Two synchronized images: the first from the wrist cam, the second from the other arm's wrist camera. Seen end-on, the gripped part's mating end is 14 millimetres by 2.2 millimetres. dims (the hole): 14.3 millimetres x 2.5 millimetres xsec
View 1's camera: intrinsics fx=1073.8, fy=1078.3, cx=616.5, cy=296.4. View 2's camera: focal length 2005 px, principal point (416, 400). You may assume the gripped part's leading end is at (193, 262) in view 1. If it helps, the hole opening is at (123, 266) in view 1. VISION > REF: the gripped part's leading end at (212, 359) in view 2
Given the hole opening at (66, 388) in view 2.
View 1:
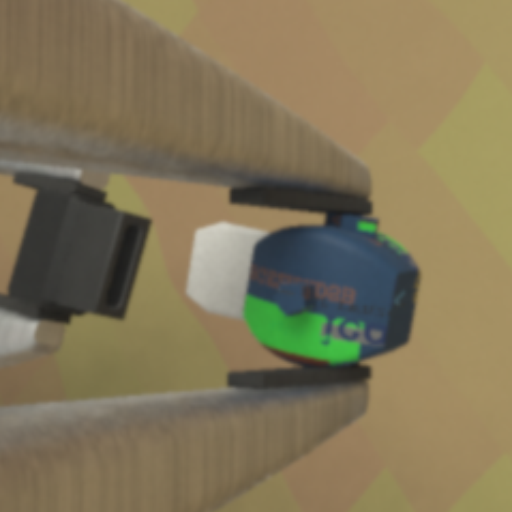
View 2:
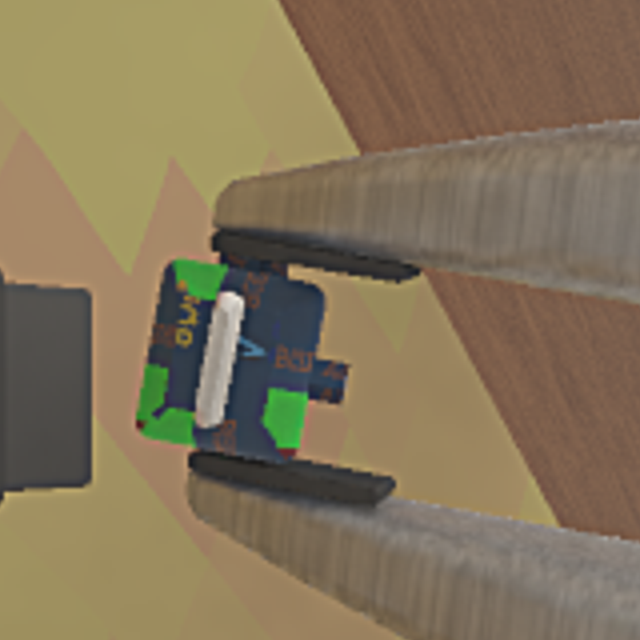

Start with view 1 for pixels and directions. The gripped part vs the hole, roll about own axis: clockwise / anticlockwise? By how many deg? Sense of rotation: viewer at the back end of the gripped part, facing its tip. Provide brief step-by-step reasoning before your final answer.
Across its tip, its midline runs from (188, 294) to (198, 230)
Matched to the hole, that would run from (185, 294) to (202, 230)
So it's rolled about 11° anticlockwise
Answer: Anticlockwise, 11°

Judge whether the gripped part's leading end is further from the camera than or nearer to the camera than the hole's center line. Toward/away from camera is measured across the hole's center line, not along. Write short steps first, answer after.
View 1: tip at (193, 262), hole at (123, 266)
View 2: tip at (212, 359), hole at (66, 388)
Let g be the gap along the axis, d the offset away from view 1's camera, and s the offset downward in view 1
s ≈ -3.0 mm
In view 1 it looks 9.3 mm out along the axis: 0.5 g + 0.87 d + 0.01 s = 9.3
In view 2 it looks 14.2 mm out along the axis: 0.59 g - 0.81 d - 0.01 s = 14.2
Solving: g = 21.7 mm, d = -1.7 mm
Answer: Nearer

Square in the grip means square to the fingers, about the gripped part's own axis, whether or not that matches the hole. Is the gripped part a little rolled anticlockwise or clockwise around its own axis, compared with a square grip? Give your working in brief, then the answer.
Across its tip, its midline runs from (188, 294) to (198, 230)
Square in the fingers, that would run from (187, 294) to (200, 230)
So it's rolled about 4° anticlockwise
Answer: Anticlockwise

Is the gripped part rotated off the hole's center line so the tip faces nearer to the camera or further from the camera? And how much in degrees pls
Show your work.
If it were straight, the gripped part would be seen about 33° from end-on
It's seen about 60° from end-on
Its back end leans 60 - 33 = 27° further from the camera, so its tip points nearer to the camera
Answer: Nearer, 27°
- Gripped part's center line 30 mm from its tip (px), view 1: (375, 303)
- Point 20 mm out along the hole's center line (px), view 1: (191, 282)
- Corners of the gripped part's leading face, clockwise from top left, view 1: (196, 230), (201, 230), (191, 294), (185, 294)
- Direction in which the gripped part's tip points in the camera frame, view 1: [-0.97, -0.21, 0.15]
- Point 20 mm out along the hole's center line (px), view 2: (188, 389)
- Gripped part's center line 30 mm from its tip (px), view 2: (236, 361)
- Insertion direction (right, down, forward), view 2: [-0.44, 0.00, -0.90]
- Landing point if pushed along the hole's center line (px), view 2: (82, 354)
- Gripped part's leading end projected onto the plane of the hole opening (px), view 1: (118, 246)

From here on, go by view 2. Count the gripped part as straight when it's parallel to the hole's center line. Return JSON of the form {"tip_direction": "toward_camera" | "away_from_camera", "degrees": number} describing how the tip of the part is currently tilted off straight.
{"tip_direction": "toward_camera", "degrees": 27}

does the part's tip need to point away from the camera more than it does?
yes
